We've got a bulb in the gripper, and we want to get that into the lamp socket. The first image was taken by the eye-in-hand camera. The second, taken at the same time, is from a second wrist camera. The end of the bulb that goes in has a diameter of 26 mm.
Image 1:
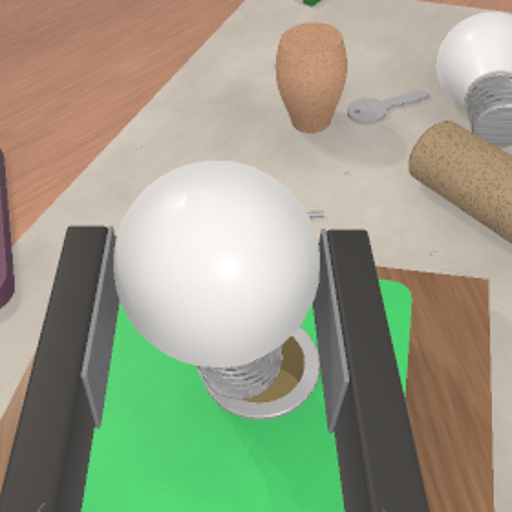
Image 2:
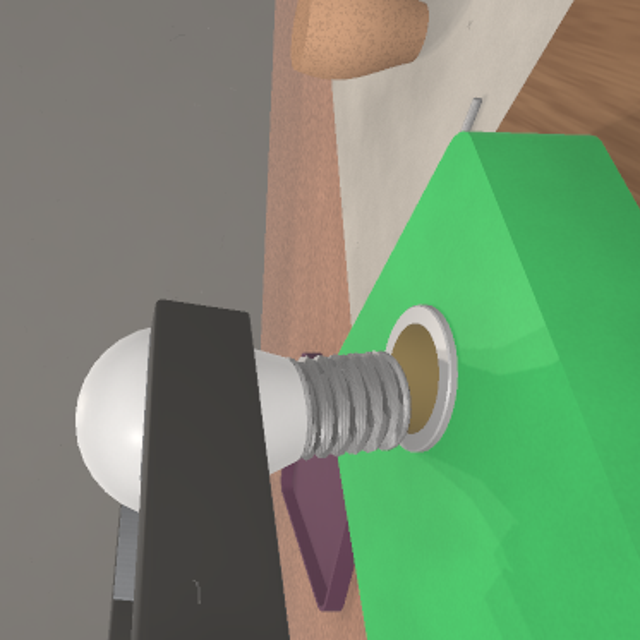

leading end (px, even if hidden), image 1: [239, 359]
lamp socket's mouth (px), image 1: [259, 362]
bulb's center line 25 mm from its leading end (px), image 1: [230, 322]
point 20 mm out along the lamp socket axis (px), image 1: [254, 325]
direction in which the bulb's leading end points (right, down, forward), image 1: [0.14, 0.54, 0.83]
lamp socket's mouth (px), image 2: [410, 378]
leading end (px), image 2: [385, 400]
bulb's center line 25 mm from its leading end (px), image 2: [290, 409]
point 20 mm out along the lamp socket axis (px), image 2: [331, 377]
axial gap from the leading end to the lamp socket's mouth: 5.1 mm
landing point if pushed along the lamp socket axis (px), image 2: [405, 400]
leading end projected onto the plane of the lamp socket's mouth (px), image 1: [241, 368]
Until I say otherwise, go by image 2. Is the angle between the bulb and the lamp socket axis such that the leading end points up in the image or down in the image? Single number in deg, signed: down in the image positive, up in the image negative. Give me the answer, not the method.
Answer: -6
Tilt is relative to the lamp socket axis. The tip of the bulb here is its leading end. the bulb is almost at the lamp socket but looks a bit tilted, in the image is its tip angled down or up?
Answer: its tip is angled up.
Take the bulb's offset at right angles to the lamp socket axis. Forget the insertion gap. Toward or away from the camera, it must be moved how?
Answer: Toward the camera
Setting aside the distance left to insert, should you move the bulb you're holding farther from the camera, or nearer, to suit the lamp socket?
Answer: Nearer
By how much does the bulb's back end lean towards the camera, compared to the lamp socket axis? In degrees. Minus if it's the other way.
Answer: 5
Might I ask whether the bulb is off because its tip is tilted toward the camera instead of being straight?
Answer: No
